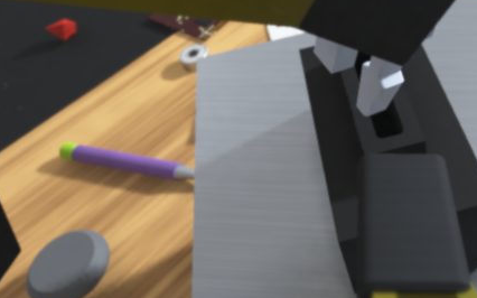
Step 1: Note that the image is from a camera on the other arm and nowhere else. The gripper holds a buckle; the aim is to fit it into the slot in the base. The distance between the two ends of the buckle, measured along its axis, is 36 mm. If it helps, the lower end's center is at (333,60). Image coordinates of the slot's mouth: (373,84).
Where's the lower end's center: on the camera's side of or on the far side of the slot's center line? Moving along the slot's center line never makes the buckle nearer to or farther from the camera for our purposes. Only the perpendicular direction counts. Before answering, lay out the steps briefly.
Lower end at (333,60), slot at (373,84)
Gap along the axis ≈ 24.0 mm
Pushed straight in, it lands at (349,132)
Its miss has a component of 42.5 px towards the camera
Scale that way ≈ 2.84 px/mm
Offset = 42.5 / 2.84 = 15.0 mm
Final answer: camera's side
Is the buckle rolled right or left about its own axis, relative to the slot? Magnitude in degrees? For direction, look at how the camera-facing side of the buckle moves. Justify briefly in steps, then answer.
Across its lower end, its midline runs from (321,64) to (343,57)
Matched to the slot, that would run from (320,60) to (345,61)
So it's rolled about 23° right
Final answer: right, 23°
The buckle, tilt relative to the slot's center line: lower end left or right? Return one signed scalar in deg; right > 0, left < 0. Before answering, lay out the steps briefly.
Lower end at (333,60)
10 mm back along its center line: (341,25)
If it were straight, that would be at (324,24)
The difference has a component of 16.6 px right
At about 4.92 px/mm, that's 16.6 / 4.92 = 3.4 mm
Its tail end leans asin(3.4 / 10) = 20° that way, so its lower end points left
Final answer: -20
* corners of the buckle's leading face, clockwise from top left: (284,18), (305,13), (387,108), (365,117)
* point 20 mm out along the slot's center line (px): (364,26)
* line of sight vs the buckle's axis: 48°
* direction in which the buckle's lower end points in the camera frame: [-0.21, 0.71, 0.67]
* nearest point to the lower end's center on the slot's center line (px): (362,12)
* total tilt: 20°
